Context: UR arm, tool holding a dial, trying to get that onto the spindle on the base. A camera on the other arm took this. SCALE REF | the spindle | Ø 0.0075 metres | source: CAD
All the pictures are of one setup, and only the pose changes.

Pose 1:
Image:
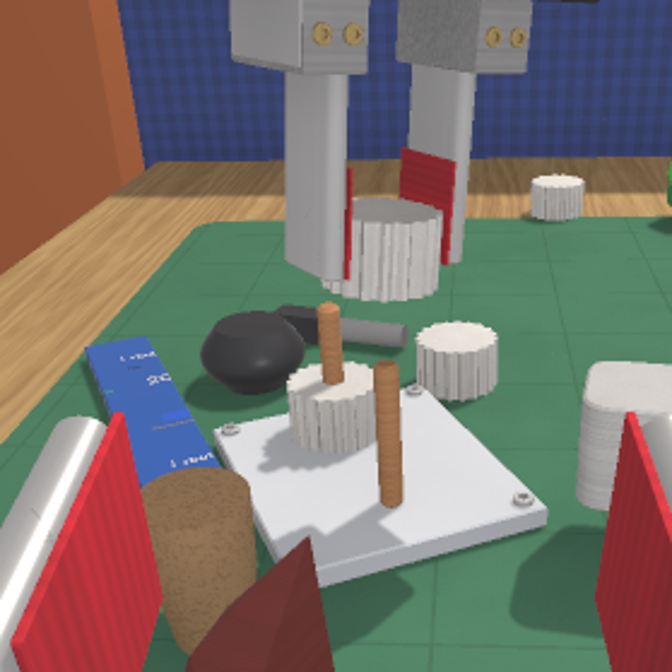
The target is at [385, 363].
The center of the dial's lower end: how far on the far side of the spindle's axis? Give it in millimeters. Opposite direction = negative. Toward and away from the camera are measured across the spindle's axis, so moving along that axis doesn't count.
3.4
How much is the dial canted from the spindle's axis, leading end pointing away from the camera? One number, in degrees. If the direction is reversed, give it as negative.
-2.9
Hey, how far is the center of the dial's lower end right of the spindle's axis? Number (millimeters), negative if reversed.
-0.8
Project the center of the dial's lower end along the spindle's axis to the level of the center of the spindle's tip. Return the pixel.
[382, 358]
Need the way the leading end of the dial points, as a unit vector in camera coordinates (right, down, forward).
[-0.05, 0.89, 0.45]
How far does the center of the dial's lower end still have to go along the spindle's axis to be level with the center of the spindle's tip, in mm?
22.5 mm

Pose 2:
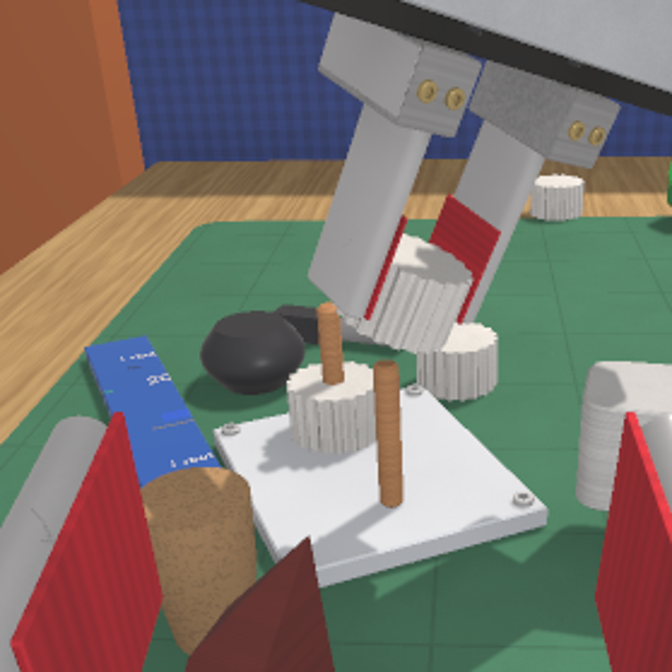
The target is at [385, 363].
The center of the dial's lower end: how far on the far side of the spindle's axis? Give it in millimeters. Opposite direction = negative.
-4.2
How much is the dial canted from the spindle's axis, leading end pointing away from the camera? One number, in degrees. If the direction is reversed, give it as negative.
1.4
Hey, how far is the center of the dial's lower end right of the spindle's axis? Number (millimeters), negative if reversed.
1.8
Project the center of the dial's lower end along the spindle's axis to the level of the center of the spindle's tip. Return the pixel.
[392, 369]
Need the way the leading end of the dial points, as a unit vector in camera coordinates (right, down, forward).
[-0.35, 0.81, 0.48]
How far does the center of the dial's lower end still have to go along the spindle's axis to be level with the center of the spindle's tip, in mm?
13.9 mm

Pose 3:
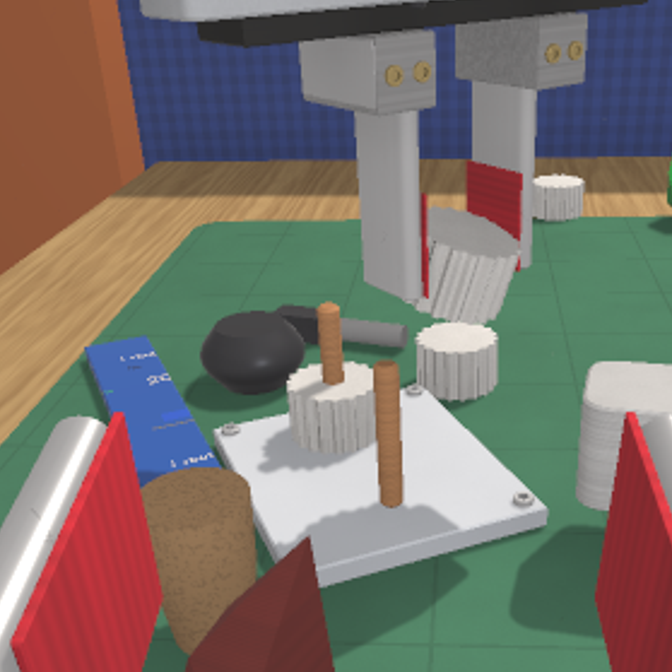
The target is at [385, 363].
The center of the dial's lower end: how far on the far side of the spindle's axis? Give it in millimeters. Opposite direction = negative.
14.3
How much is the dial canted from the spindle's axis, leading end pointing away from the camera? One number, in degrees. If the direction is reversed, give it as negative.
5.5
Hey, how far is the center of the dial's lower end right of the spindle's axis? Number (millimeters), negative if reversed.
17.8
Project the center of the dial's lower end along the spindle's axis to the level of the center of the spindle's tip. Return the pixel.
[446, 341]
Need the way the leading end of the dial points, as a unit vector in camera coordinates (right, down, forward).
[-0.26, 0.79, 0.56]
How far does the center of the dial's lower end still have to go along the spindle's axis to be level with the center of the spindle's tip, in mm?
14.4 mm

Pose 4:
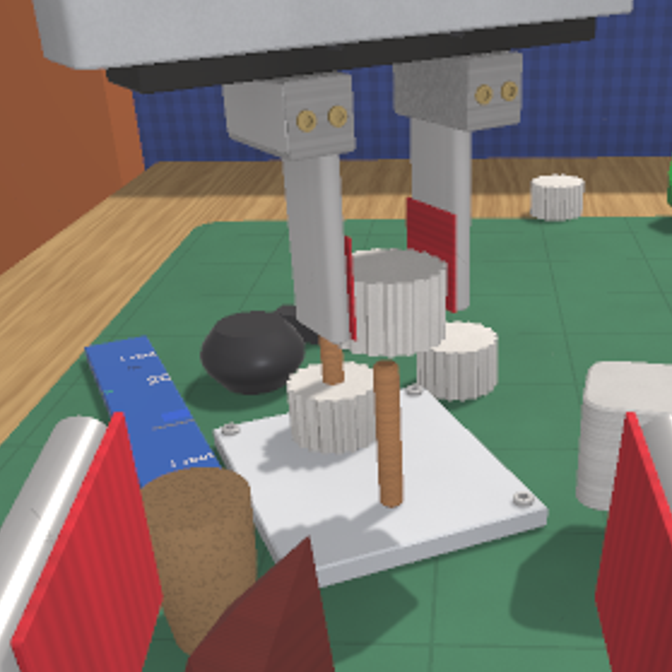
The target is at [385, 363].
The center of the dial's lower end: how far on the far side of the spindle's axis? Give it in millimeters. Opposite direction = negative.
2.1
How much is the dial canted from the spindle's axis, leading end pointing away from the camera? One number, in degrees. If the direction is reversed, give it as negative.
-1.0
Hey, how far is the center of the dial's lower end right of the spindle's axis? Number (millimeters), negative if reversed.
1.1
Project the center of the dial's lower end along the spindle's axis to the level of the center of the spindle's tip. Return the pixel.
[389, 360]
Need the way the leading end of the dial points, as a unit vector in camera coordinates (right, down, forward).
[0.00, 0.87, 0.48]
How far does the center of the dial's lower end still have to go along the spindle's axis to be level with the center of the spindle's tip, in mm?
7.7 mm

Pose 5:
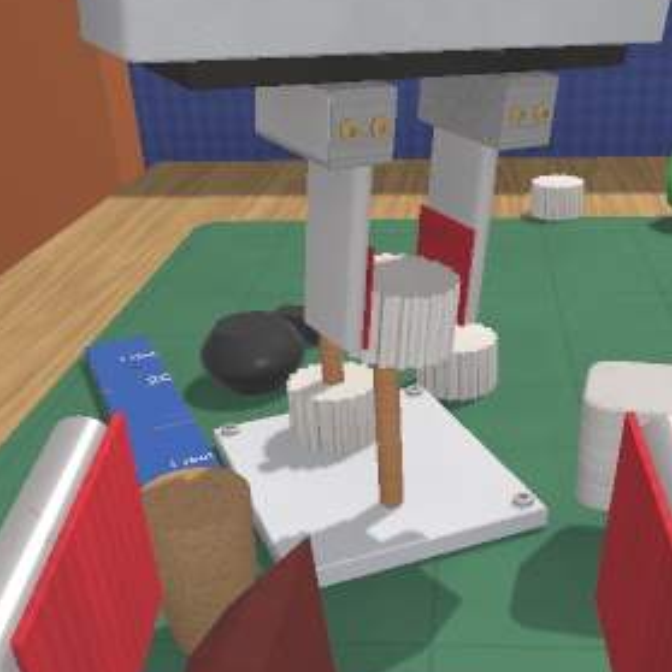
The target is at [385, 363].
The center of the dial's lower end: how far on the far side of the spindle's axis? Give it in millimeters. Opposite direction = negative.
-1.3
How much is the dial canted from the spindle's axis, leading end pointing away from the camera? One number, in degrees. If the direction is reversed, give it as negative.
2.5
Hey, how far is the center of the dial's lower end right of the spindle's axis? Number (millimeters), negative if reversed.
3.0
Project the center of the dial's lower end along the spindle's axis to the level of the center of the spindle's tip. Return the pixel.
[396, 364]
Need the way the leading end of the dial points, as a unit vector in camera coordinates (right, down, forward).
[-0.08, 0.84, 0.53]
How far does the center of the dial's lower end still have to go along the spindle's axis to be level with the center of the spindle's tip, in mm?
6.6 mm

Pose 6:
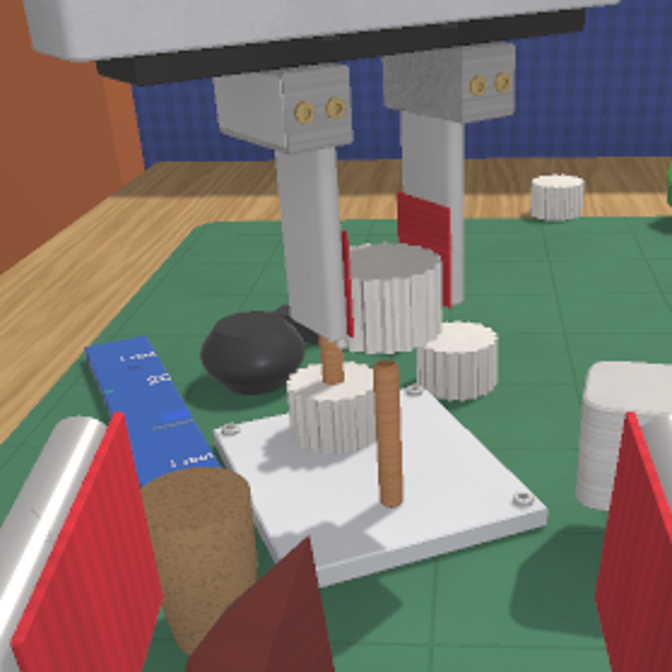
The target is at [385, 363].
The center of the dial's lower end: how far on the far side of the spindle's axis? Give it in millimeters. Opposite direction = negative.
0.0
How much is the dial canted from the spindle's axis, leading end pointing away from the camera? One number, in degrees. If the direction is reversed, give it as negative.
0.0
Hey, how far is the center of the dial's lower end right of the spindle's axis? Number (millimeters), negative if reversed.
0.0
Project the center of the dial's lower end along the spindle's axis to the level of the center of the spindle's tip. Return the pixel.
[385, 363]
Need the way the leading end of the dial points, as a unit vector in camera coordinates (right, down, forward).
[0.03, 0.87, 0.50]
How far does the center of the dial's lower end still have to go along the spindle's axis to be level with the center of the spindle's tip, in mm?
9.9 mm

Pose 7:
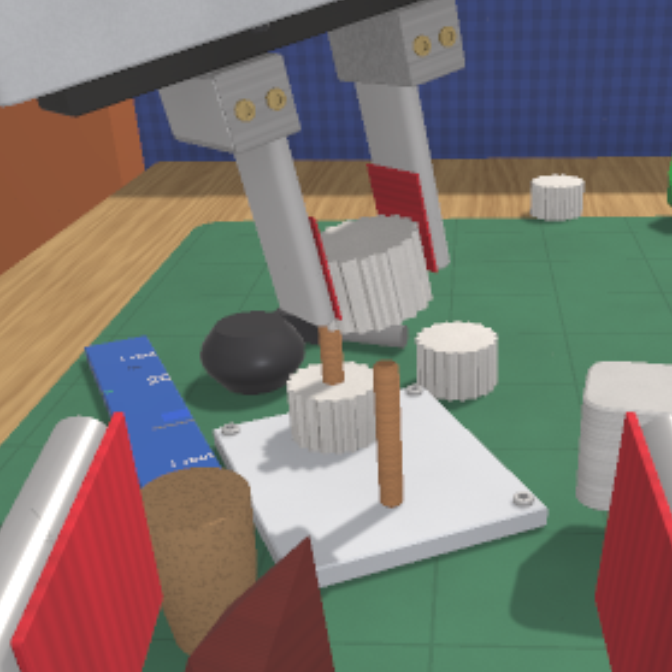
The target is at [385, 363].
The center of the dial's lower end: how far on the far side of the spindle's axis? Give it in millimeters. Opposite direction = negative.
3.1
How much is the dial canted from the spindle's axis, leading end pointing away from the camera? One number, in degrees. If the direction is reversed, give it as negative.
3.1
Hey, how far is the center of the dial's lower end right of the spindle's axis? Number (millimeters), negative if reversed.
-2.2
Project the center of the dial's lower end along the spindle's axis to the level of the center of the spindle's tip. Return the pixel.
[377, 359]
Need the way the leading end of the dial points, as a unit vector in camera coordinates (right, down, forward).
[0.20, 0.82, 0.54]
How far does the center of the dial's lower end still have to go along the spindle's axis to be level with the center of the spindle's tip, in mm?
16.1 mm

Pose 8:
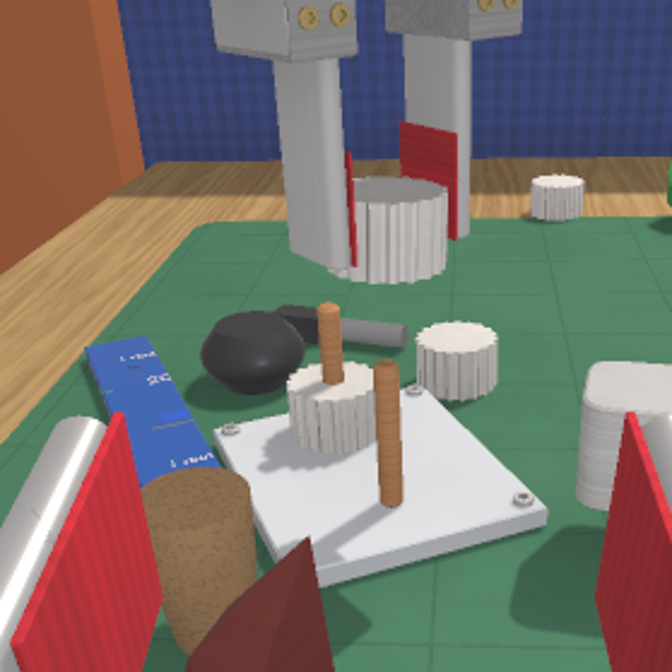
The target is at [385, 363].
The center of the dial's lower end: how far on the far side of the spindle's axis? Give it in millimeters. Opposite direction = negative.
0.2
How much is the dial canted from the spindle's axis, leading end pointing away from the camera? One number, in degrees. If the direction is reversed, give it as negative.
-1.7
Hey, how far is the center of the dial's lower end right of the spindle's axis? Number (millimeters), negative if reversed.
1.2
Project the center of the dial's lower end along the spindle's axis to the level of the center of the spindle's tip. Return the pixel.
[389, 362]
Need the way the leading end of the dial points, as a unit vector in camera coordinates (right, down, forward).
[-0.01, 0.88, 0.47]
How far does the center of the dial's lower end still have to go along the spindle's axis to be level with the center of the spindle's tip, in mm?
28.7 mm
